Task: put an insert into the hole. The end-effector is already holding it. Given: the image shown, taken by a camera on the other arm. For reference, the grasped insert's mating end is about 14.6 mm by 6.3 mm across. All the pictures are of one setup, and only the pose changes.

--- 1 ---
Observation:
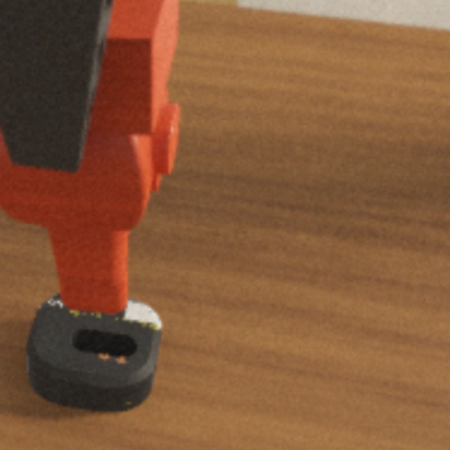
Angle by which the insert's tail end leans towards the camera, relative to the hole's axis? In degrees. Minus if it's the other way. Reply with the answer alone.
+4
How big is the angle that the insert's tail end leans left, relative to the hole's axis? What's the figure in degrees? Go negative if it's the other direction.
+6
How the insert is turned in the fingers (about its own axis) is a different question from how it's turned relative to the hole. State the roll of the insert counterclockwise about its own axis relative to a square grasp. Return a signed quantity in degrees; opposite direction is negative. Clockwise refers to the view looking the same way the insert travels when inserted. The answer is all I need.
0
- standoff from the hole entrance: 15.6 mm

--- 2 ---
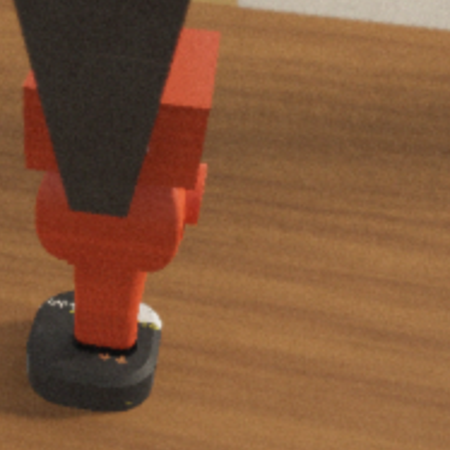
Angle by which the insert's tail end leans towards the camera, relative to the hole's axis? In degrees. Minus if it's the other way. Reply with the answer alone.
0
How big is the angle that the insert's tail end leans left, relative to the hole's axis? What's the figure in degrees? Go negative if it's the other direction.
0
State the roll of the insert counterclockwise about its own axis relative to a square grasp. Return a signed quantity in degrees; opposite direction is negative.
0
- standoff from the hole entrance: 2.1 mm

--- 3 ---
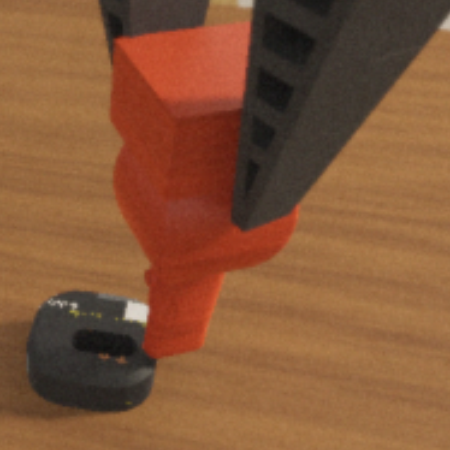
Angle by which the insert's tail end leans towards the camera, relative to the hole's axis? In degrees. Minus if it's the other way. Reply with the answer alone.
0
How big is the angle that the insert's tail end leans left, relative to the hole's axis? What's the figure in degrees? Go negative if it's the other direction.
0
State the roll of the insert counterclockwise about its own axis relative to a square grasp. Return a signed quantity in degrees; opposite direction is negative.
-13
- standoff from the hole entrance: 3.1 mm

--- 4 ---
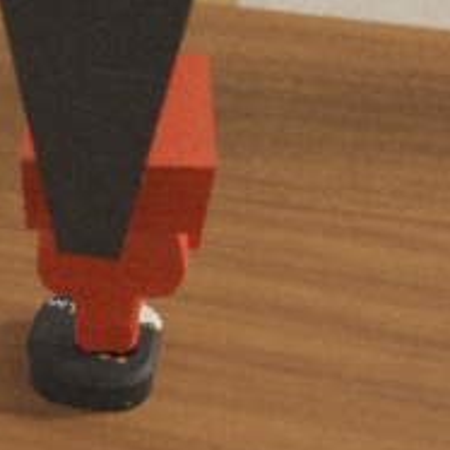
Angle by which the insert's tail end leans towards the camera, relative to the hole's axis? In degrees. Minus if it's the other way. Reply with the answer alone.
+10
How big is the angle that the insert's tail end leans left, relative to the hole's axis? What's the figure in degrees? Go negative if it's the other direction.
+1
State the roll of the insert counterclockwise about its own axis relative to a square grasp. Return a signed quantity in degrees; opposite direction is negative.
+8
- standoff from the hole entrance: 0.7 mm

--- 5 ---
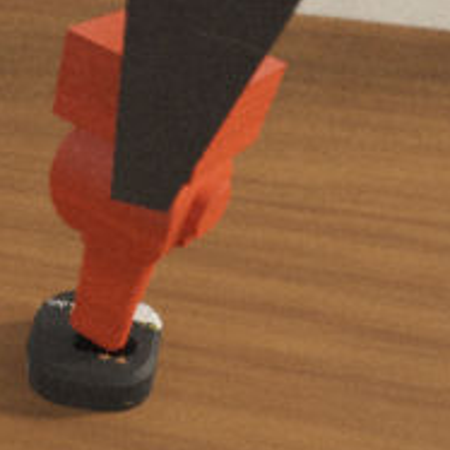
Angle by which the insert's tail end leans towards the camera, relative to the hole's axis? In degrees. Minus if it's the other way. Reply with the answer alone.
-5
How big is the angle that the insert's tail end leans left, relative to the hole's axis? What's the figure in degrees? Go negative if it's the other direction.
-9
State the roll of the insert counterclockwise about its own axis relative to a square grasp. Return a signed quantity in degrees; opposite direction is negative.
-29
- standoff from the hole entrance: 3.1 mm
